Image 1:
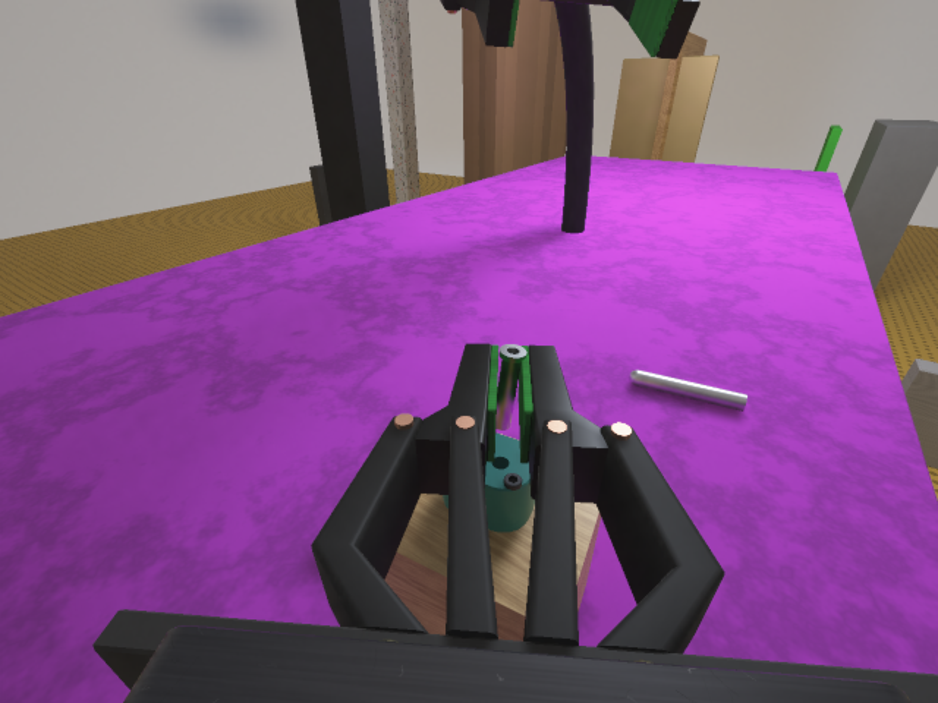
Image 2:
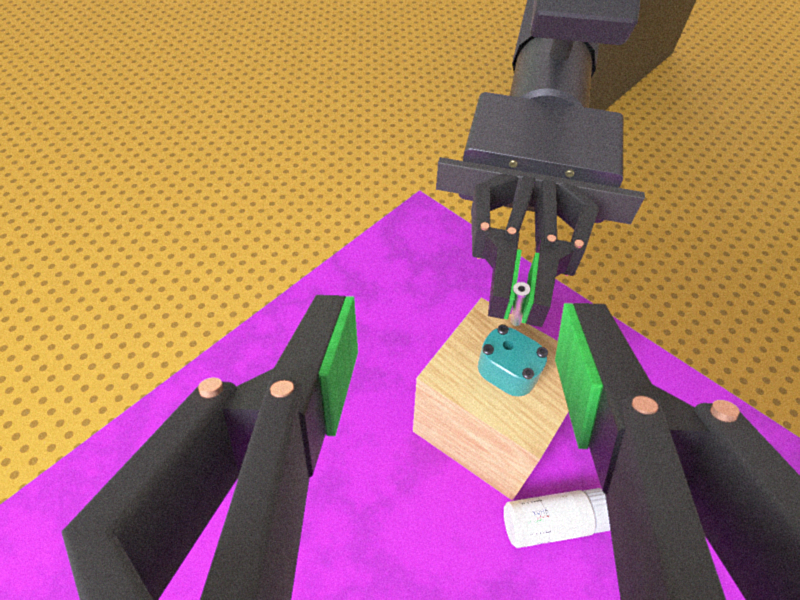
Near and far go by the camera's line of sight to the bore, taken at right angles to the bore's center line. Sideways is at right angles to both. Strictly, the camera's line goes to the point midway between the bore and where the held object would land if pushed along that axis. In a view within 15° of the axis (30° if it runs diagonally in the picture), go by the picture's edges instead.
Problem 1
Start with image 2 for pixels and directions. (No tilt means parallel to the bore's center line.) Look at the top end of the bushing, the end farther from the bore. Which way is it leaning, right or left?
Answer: Left
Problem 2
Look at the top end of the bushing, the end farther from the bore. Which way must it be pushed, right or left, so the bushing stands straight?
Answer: Right
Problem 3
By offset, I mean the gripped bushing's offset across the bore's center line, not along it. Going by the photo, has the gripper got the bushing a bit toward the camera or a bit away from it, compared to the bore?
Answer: A bit away from the camera, 3.1 mm.
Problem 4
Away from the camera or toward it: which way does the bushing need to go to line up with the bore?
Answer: toward
